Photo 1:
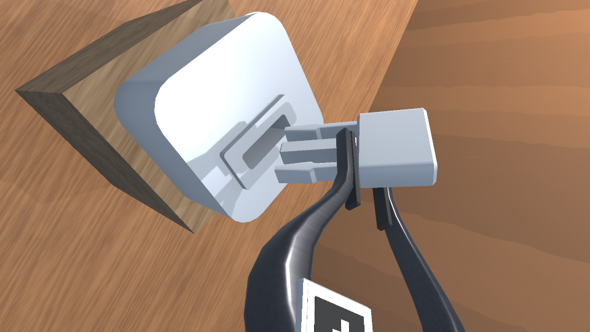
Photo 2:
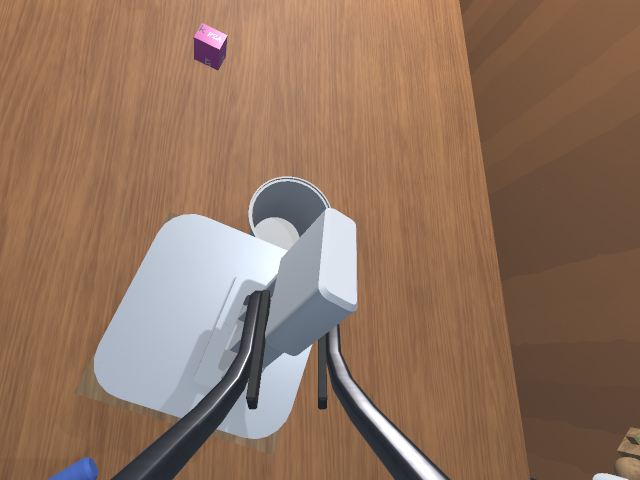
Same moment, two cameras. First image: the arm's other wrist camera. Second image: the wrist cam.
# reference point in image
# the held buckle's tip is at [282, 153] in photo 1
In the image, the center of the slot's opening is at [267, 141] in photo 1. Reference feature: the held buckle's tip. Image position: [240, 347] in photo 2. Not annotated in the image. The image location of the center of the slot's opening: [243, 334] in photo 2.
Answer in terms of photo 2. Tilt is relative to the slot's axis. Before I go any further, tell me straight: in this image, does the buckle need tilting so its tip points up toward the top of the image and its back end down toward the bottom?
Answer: Yes
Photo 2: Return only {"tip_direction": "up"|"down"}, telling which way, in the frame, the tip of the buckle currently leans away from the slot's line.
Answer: {"tip_direction": "down"}
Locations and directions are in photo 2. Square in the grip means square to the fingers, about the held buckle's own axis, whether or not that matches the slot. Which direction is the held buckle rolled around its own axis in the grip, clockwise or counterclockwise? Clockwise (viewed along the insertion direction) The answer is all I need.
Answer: clockwise
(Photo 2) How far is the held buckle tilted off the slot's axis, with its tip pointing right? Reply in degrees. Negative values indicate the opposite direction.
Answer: -20
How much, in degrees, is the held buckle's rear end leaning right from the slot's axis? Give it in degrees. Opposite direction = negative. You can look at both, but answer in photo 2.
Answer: 20
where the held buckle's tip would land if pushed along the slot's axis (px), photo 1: [259, 149]
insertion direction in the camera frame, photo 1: [-0.71, -0.16, 0.69]
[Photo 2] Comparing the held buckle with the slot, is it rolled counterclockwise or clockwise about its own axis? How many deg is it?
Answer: counterclockwise, 1 degree
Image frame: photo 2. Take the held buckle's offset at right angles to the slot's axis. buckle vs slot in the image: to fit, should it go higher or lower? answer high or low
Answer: high
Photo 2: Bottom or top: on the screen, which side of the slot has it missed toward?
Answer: bottom
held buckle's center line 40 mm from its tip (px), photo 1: [404, 145]
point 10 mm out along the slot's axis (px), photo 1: [286, 144]
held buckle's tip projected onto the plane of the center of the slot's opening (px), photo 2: [236, 348]
